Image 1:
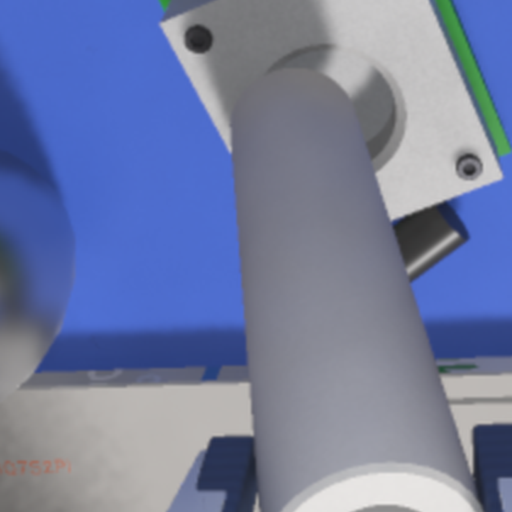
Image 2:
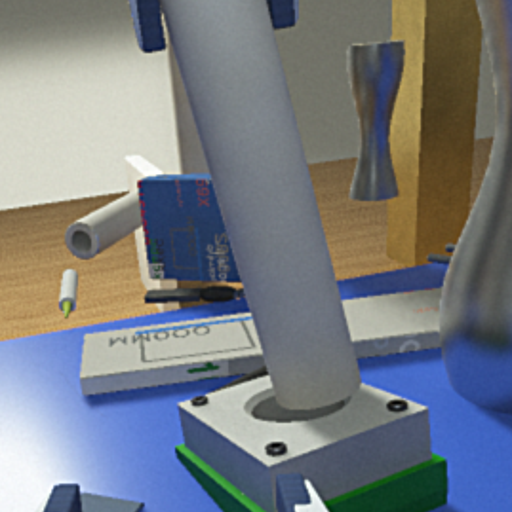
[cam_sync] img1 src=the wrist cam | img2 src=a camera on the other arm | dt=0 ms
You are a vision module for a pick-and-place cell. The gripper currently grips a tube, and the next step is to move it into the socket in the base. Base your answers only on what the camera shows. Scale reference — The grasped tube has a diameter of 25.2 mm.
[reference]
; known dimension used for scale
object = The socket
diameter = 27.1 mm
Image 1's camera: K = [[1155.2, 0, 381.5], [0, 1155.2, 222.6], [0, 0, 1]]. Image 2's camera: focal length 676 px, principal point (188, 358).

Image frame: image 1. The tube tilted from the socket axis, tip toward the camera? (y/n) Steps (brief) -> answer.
Tip at (293, 127)
50 mm back along its center line: (318, 254)
If it were straight, that would be at (275, 259)
The difference has a component of 8.4 px toward the camera
At about 5.32 px/mm, that's 8.4 / 5.32 = 1.6 mm
Its tail end leans asin(1.6 / 50) = 2° that way, so its tip points away from the camera
Answer: no

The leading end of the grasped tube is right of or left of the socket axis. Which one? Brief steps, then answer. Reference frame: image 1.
Tip at (293, 127), socket at (328, 117)
Gap along the axis ≈ 1.9 mm
Pushed straight in, it lands at (294, 123)
Its miss has a component of 33.5 px left
Scale that way ≈ 5.03 px/mm
Offset = 33.5 / 5.03 = 6.7 mm
Answer: left

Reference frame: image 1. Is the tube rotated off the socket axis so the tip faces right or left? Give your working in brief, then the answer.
Tip at (293, 127)
50 mm back along its center line: (318, 254)
If it were straight, that would be at (275, 259)
The difference has a component of 42.1 px right
At about 6.25 px/mm, that's 42.1 / 6.25 = 6.7 mm
Its tail end leans asin(6.7 / 50) = 8° that way, so its tip points left
Answer: left

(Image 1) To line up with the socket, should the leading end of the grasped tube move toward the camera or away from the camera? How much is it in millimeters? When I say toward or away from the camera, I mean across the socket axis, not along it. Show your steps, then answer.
Image 1: tip at (293, 127), socket at (328, 117)
Image 2: tip at (318, 389), socket at (296, 400)
Let g be the gap along the axis, d the offset away from image 1's camera, and s the offset to the right in image 1
s ≈ -6.7 mm
In image 1 it looks 2.5 mm out along the axis: 0.42 g + 0.91 d + 0.03 s = 2.5
In image 2 it looks 2.5 mm out along the axis: 0.93 g + 0.37 d = 2.5
Solving: g = 1.8 mm, d = 2.1 mm
Answer: toward, 2.1 mm

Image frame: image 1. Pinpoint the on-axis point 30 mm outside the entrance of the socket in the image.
(323, 188)

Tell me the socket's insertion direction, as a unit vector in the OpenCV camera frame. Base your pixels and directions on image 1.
[-0.01, -0.50, 0.87]

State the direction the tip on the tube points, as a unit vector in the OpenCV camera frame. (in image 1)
[-0.15, -0.48, 0.87]

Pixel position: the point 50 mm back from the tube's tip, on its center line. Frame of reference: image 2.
(273, 225)

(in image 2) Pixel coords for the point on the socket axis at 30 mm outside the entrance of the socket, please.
(283, 301)

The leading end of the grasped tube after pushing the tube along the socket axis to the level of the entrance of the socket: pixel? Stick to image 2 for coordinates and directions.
(319, 395)

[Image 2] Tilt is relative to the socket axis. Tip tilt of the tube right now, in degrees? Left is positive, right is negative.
-8°

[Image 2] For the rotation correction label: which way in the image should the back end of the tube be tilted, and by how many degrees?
Right, 8°

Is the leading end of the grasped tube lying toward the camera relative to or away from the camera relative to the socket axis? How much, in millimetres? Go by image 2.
away, 2.2 mm

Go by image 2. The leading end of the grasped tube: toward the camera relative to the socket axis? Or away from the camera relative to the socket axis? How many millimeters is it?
away, 2.2 mm
